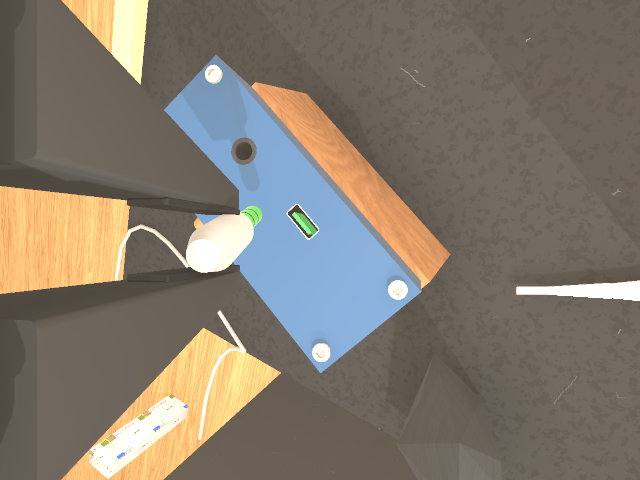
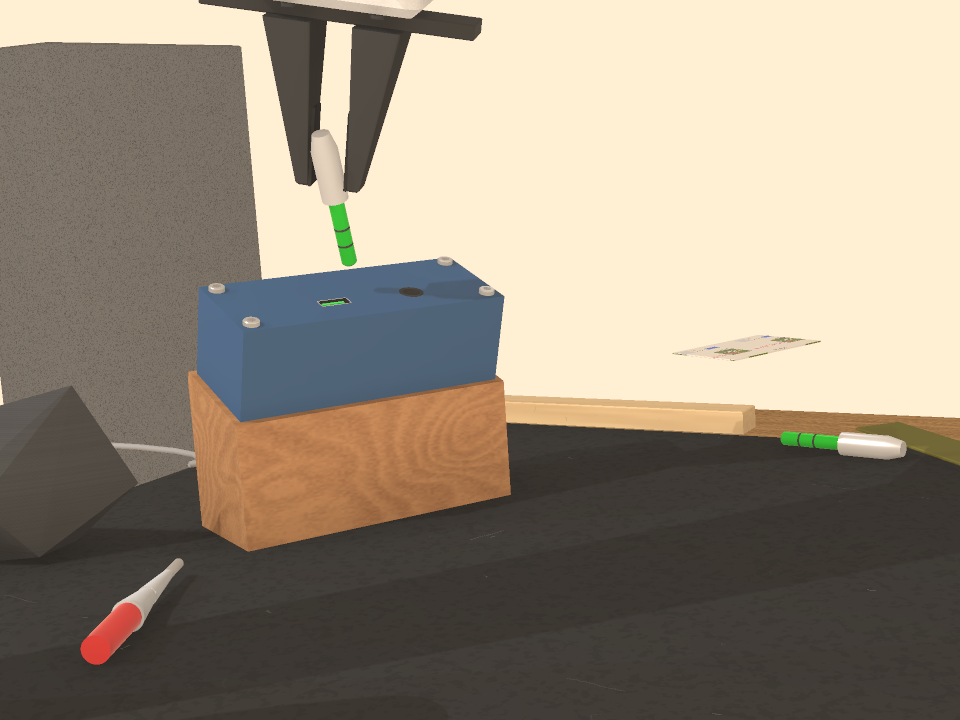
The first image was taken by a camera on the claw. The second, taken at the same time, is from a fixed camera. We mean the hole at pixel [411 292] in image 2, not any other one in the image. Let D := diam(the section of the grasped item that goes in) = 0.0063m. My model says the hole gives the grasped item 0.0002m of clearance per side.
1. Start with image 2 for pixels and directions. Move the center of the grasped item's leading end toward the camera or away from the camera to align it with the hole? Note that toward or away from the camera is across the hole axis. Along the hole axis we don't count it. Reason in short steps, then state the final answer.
Image 2: tip at (349, 263), hole at (411, 292)
Image 1: tip at (253, 214), hole at (243, 151)
Let g be the gap along the axis, d the offset away from image 2's camera, and s the offset to the right in image 2
s ≈ -25.9 mm
In image 2 it looks 9.4 mm out along the axis: 0.93 g + 0.38 d + 0.01 s = 9.4
In image 1 it looks 17.8 mm across the axis (down is positive): 0.63 d - 0.77 s = 17.8
Solving: g = 11.8 mm, d = -3.4 mm
Answer: Away
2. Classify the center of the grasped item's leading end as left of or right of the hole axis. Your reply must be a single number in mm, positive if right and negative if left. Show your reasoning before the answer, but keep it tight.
Tip at (349, 263), hole at (411, 292)
Gap along the axis ≈ 11.8 mm
Pushed straight in, it lands at (348, 290)
Its miss has a component of 63.2 px left
Scale that way ≈ 2.44 px/mm
Offset = 63.2 / 2.44 = 25.9 mm
Answer: -25.9
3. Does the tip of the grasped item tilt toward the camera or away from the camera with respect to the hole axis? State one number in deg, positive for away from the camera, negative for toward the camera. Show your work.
If it were straight, the grasped item would be seen about 69° from end-on
It's seen about 60° from end-on
Its back end leans 69 - 60 = 9° toward the camera, so its tip points away from the camera
Answer: 9
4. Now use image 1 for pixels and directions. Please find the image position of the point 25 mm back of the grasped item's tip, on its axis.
(238, 227)
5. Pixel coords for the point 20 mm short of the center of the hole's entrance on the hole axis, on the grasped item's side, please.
(218, 138)
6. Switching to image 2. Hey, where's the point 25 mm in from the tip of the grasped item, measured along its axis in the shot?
(337, 210)
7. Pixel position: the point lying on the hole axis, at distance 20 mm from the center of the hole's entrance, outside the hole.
(415, 246)
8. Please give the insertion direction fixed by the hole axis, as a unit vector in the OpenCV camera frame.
[-0.10, 0.90, 0.42]
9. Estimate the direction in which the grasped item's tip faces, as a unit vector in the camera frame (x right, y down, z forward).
[0.14, 0.81, 0.57]
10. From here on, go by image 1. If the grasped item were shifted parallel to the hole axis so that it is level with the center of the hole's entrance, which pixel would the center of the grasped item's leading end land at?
(265, 216)
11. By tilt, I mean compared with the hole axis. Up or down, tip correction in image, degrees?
Down 7°
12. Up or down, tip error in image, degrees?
Up 7°
